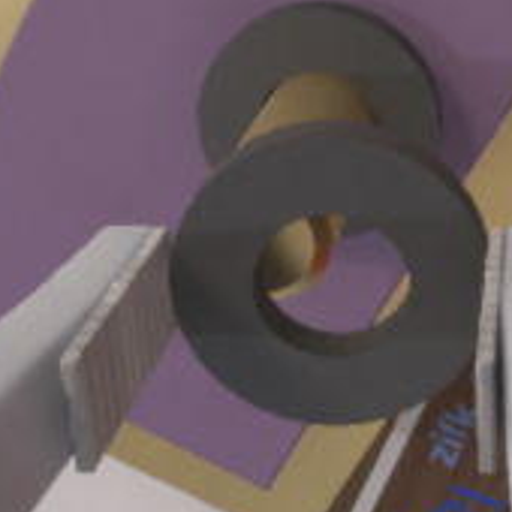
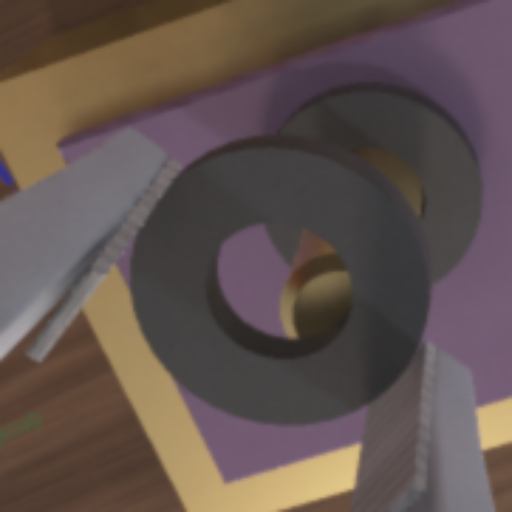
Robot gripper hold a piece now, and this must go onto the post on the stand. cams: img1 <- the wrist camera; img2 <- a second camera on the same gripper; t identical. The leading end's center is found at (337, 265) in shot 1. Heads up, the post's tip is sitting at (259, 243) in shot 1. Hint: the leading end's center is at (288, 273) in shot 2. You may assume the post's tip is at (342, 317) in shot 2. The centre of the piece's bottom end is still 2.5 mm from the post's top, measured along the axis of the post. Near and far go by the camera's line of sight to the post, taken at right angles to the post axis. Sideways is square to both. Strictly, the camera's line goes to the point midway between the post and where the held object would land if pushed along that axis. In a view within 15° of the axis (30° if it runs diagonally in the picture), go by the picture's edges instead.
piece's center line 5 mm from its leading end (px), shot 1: (332, 283)
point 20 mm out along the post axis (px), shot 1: (221, 316)
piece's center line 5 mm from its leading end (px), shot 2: (280, 288)
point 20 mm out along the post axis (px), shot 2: (325, 393)
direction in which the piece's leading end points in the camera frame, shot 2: [0.04, -0.34, 0.94]
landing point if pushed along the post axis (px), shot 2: (291, 265)
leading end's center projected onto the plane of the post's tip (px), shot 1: (340, 256)
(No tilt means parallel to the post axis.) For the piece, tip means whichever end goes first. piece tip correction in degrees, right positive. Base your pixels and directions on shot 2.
-3
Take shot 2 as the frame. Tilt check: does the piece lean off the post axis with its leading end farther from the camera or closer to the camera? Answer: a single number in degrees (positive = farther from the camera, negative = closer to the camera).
+1
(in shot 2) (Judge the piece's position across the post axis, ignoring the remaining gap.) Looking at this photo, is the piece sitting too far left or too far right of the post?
It's sitting too far left.
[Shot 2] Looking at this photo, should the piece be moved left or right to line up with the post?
It should be moved right.
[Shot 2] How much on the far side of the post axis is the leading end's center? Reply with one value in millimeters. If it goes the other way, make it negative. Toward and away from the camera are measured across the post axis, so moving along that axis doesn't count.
-5.3
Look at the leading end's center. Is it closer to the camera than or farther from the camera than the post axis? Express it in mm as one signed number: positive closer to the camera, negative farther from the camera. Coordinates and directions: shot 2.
+5.3
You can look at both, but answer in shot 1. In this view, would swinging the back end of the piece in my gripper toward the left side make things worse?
No
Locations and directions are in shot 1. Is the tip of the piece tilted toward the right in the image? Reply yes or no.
no
